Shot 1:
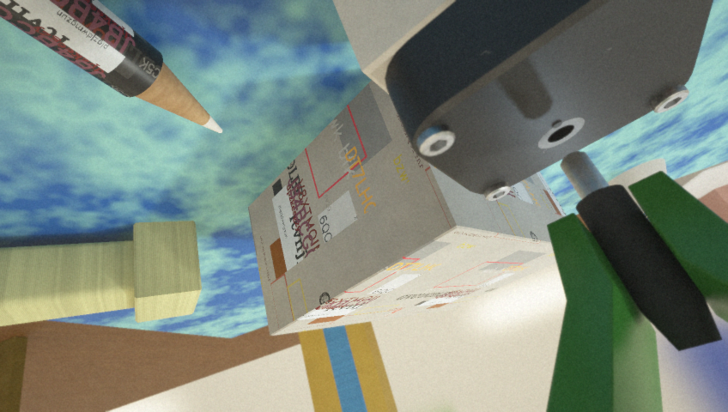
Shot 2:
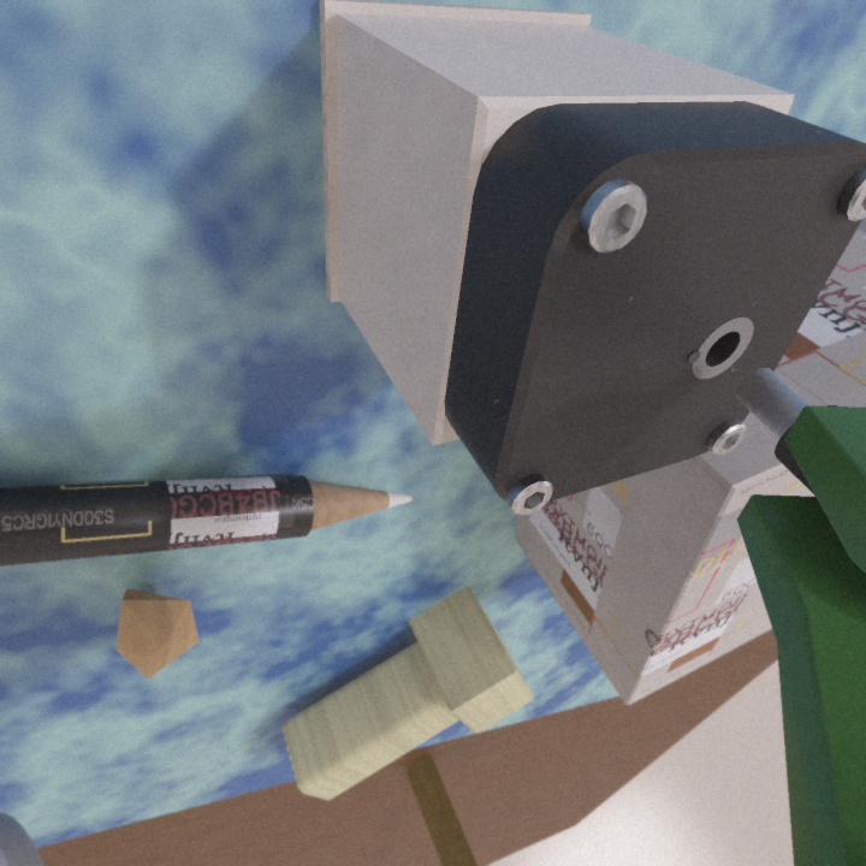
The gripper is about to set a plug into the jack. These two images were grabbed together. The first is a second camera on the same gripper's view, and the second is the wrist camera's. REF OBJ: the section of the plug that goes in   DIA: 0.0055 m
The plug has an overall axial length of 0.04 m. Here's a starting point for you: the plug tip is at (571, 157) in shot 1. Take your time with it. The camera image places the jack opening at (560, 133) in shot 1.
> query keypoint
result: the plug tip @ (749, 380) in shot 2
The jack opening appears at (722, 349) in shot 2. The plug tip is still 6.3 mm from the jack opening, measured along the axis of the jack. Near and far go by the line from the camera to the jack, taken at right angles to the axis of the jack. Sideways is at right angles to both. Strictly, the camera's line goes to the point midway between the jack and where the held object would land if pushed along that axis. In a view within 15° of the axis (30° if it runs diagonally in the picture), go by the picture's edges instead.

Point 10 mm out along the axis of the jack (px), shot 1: (585, 169)
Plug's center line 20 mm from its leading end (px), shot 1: (625, 237)
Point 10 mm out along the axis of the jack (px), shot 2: (778, 390)
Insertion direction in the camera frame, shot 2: [-0.41, -0.64, 0.65]
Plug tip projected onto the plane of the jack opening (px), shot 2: (716, 355)
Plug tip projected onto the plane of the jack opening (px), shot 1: (556, 135)

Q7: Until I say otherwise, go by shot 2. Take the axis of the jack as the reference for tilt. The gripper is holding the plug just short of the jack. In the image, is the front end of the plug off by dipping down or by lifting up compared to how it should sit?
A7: up

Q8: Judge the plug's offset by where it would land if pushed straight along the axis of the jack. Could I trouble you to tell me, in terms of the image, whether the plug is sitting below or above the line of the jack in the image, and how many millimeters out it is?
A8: Below, 1 mm

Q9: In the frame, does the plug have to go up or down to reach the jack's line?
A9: It has to go up in the frame.

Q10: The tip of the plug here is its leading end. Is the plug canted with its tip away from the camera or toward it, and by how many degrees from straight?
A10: Tip away from the camera, 6°

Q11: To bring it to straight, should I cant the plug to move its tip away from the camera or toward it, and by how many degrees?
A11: Tip toward the camera, 6°
